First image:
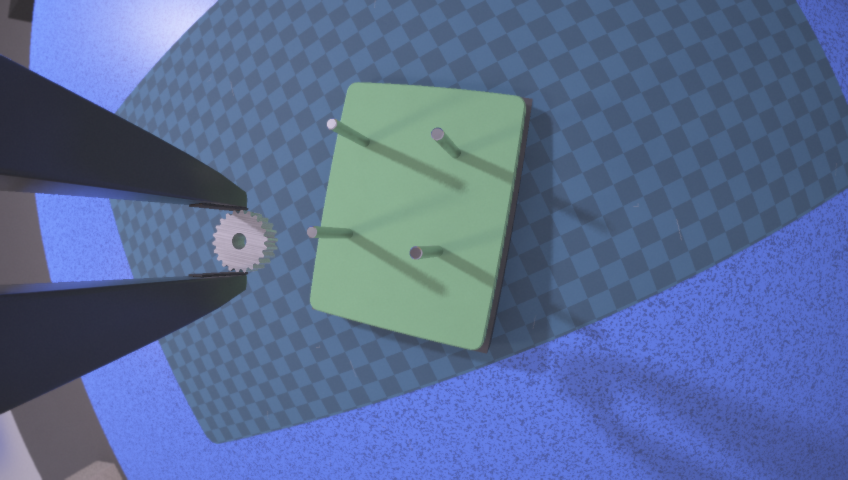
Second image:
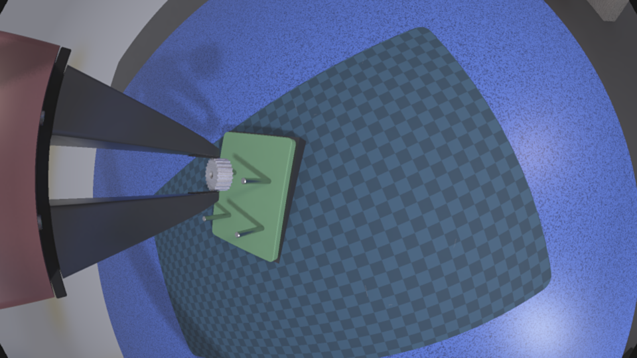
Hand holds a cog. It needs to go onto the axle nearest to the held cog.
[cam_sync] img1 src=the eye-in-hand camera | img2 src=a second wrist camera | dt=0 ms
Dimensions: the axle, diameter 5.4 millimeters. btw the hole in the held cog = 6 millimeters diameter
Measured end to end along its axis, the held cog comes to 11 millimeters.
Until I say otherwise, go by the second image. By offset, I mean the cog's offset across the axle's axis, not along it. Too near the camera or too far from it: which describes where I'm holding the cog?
Too near the camera.
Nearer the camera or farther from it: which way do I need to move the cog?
Farther from it.
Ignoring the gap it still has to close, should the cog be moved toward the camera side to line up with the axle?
No
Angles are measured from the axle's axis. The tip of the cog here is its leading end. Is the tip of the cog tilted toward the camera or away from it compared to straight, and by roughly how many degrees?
Toward the camera, 15°
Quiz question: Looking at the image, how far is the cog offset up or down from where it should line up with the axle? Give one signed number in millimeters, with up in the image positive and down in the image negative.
+4.5 mm
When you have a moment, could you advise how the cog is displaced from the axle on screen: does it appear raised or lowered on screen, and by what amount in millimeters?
Raised, 4.5 mm
